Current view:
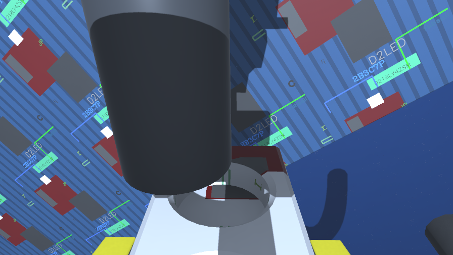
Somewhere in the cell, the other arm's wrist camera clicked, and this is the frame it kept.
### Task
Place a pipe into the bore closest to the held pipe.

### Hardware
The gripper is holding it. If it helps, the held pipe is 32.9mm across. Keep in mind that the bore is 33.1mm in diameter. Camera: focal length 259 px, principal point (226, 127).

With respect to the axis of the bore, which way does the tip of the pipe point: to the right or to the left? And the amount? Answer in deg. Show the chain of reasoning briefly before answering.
Tip at (178, 159)
30 mm back along its center line: (166, 61)
If it were straight, that would be at (169, 62)
The difference has a component of 3.5 px to the left
At about 3.94 px/mm, that's 3.5 / 3.94 = 0.9 mm
Its rear end leans asin(0.9 / 30) = 2° that way, so its tip points to the right
Final answer: 2° right
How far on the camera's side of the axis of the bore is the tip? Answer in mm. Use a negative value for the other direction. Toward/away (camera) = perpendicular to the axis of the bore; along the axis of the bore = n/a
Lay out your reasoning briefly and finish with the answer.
Tip at (178, 159), bore at (221, 184)
Gap along the axis ≈ 12.4 mm
Pushed straight in, it lands at (181, 190)
Its miss has a component of 3.7 px nearer to the camera
Scale that way ≈ 1.95 px/mm
Offset = 3.7 / 1.95 = 1.9 mm
Final answer: 1.9
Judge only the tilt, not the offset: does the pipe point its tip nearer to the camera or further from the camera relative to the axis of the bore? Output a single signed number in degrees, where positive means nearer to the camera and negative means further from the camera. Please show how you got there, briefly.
If it were straight, the pipe would be seen about 57° from end-on
It's seen about 58° from end-on
Its rear end leans 58 - 57 = 1° further from the camera, so its tip points nearer to the camera
Final answer: 1
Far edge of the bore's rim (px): (217, 157)
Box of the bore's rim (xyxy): [172, 157, 270, 221]
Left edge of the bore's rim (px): (172, 187)
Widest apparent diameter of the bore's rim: 98 px
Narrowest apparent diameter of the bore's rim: 64 px
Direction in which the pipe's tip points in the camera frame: [0.02, 0.90, 0.44]
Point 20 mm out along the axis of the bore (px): (221, 133)
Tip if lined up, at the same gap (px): (221, 153)
